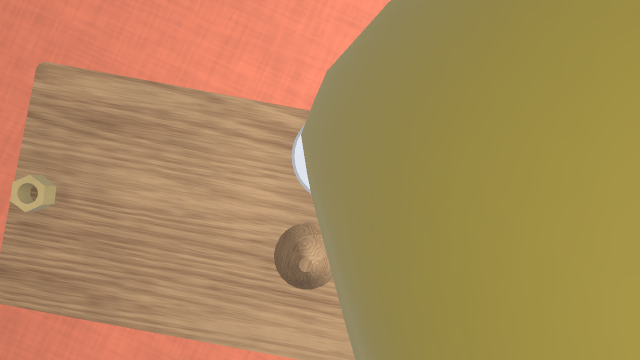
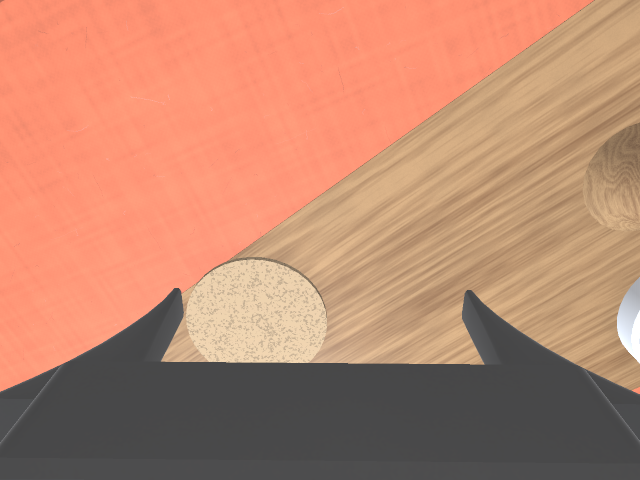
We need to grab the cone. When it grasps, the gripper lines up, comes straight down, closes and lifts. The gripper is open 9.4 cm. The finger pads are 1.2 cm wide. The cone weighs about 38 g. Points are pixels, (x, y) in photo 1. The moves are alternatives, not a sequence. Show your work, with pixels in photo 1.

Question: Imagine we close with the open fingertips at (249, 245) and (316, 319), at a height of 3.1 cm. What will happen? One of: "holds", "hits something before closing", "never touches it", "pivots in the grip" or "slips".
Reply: Way in: clear.
Between the pads: nothing. They close 0.9 cm to the side of it.
Answer: never touches it

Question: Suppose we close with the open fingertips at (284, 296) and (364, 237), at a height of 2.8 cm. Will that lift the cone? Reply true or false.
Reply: Way in: clear.
The fingers overlap it by 1.1 cm from their tips.
They meet a corner or a slope.
That's too steep for friction to hold.
Answer: false
